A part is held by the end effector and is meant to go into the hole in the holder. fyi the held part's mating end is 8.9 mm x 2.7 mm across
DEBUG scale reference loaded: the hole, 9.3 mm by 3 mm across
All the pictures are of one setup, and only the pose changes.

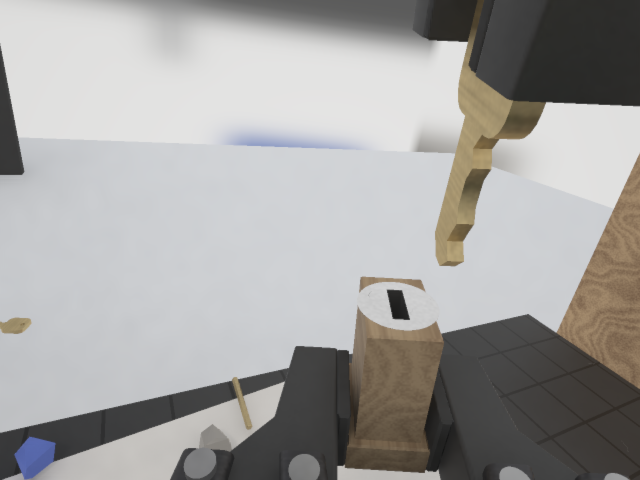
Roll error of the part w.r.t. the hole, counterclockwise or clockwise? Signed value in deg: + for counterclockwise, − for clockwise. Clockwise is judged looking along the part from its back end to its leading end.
2
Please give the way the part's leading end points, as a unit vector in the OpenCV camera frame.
[-0.04, 0.81, 0.58]

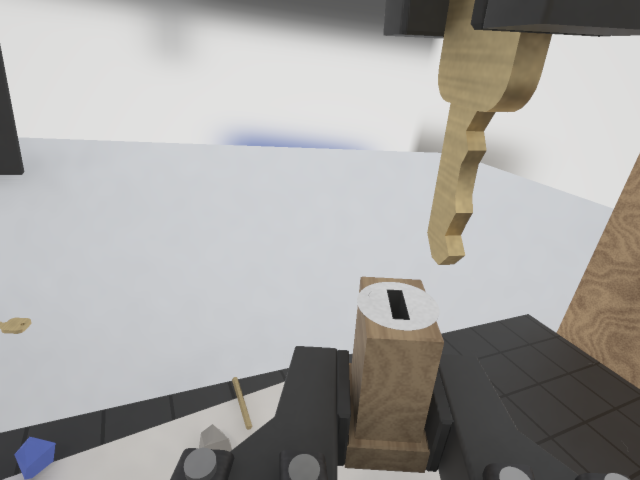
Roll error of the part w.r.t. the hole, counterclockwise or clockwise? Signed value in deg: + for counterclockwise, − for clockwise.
11
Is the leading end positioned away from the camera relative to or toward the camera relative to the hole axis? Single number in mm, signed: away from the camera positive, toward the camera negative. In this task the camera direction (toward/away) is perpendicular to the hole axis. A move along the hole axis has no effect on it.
-2
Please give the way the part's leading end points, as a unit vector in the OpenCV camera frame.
[-0.04, 0.90, 0.44]

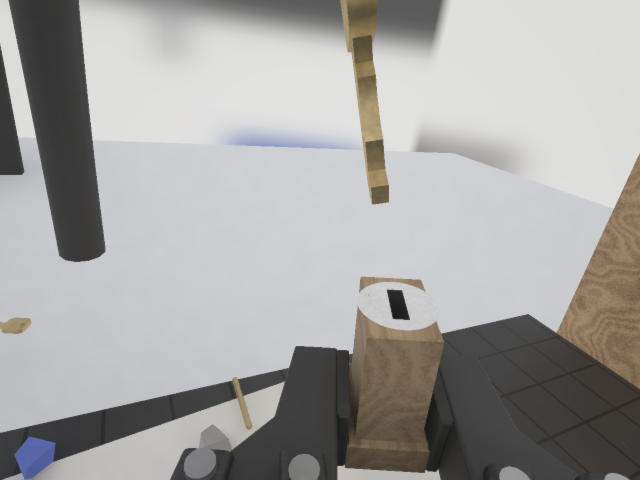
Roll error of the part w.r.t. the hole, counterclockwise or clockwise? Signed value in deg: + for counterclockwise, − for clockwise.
0
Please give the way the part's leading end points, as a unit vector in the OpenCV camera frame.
[0.15, 0.96, 0.22]

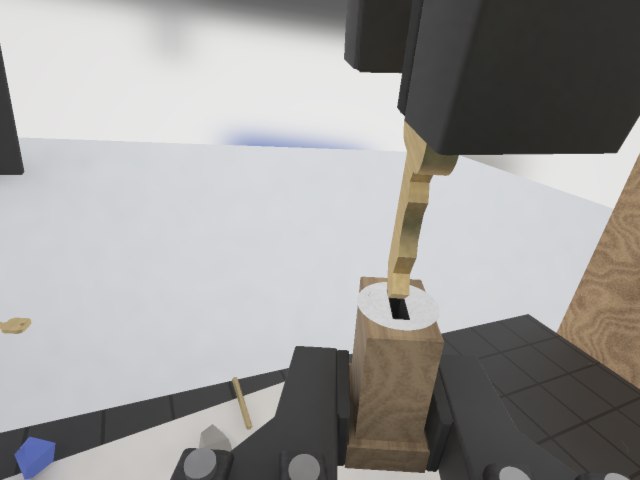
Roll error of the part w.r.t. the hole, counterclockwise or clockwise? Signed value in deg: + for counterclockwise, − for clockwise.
-2
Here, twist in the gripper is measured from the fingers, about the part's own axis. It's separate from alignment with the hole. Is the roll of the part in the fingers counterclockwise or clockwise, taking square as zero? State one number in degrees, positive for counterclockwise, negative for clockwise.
-11
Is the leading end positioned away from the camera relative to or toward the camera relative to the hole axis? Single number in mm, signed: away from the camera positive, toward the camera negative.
-5
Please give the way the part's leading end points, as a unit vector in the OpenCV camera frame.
[-0.04, 0.83, 0.56]

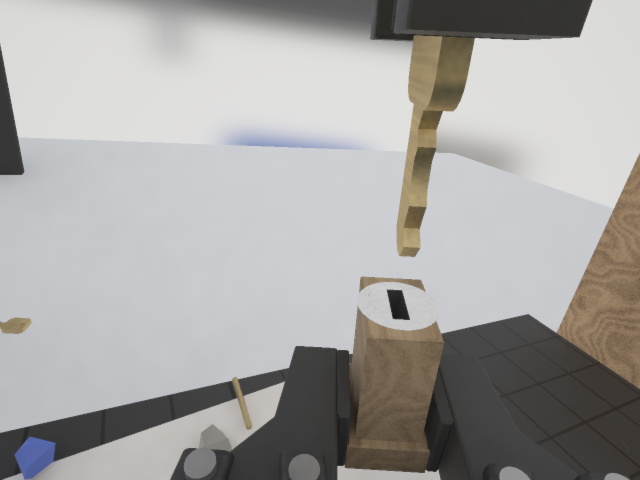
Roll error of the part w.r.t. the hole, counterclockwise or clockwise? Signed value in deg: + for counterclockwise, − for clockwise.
0
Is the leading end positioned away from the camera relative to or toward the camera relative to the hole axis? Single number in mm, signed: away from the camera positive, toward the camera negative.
0
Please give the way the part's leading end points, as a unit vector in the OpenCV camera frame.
[-0.04, 0.90, 0.44]
